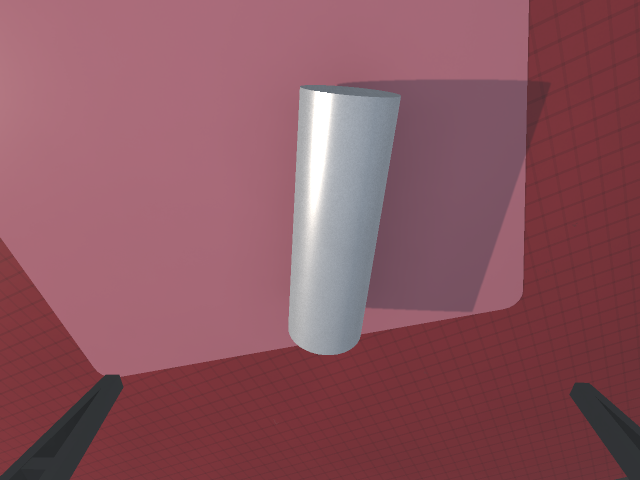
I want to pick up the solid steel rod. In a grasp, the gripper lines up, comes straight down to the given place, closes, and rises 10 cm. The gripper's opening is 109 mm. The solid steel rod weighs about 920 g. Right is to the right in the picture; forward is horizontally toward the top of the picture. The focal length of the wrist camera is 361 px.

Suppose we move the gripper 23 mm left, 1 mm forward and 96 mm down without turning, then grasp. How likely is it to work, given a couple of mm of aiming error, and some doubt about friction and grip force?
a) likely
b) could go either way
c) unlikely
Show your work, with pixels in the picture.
Open fingertips: [173, 216] and [401, 220]
Their height above the table: 3 mm
Way in: clear.
The fingers overlap it by 34 mm from their tips.
Width at the pads: 36 mm
Once gripped, the pads press on it head-on.
Weight: about 920 g
Center of mass: [335, 228], 3 mm horizontally from the middle of where it's gripped
The pads can hold that.
Answer: a

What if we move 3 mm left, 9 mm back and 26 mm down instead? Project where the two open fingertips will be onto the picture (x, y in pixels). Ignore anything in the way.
[159, 336] and [503, 342]
